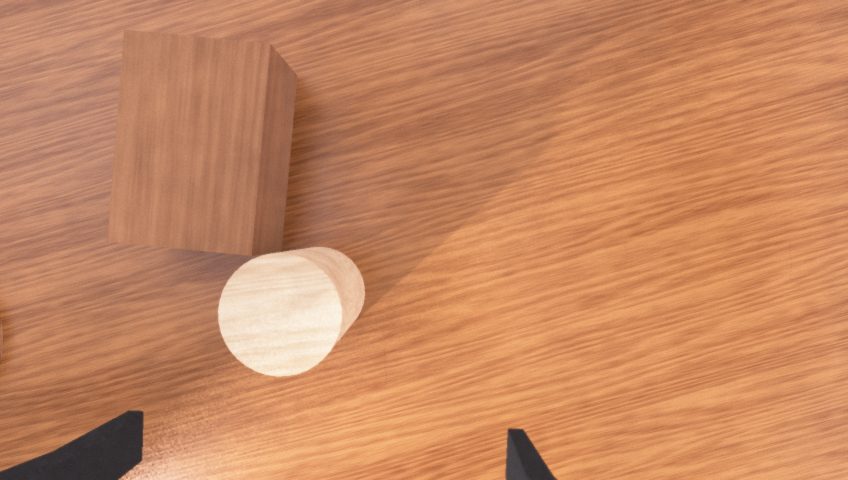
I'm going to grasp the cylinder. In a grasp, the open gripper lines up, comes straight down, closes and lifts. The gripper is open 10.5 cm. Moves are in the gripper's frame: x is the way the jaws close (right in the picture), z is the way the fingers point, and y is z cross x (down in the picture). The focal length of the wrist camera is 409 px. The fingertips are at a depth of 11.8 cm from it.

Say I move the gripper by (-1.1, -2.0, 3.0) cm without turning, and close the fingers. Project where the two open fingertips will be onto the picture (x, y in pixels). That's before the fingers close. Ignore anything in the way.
(171, 337) and (462, 350)

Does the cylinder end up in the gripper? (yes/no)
yes

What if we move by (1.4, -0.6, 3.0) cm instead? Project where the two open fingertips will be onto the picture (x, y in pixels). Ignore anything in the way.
(238, 380) and (529, 394)

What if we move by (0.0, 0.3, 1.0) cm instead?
(165, 429) and (499, 445)

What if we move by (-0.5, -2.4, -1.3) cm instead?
(89, 369) and (501, 388)

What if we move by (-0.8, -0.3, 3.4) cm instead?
(186, 382) and (468, 395)
